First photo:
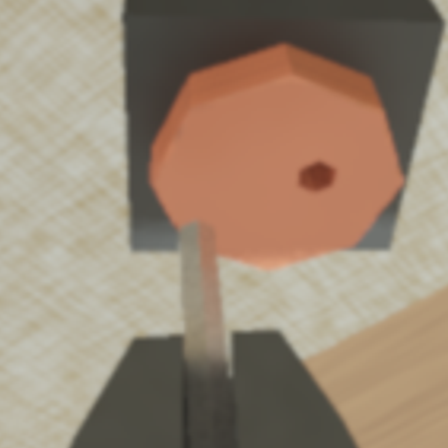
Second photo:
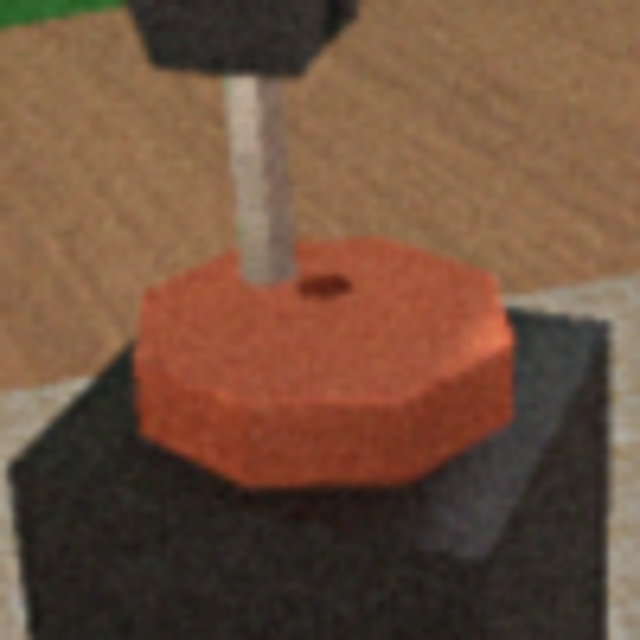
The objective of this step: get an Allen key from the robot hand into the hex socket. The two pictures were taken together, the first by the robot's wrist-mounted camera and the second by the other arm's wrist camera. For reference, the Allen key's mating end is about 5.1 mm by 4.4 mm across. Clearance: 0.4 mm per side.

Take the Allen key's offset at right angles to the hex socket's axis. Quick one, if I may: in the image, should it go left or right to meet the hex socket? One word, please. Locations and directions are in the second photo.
right
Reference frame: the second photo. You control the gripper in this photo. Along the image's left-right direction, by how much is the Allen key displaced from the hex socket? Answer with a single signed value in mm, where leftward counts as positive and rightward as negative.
+4.8 mm
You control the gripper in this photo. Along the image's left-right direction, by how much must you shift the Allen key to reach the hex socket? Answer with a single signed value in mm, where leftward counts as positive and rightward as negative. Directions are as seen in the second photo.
-4.8 mm
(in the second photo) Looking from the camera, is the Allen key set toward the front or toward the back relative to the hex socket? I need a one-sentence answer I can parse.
It is set toward the front.
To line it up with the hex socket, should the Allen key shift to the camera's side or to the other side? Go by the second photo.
the other side
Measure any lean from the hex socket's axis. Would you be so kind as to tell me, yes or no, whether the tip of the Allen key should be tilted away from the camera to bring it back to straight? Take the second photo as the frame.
Yes
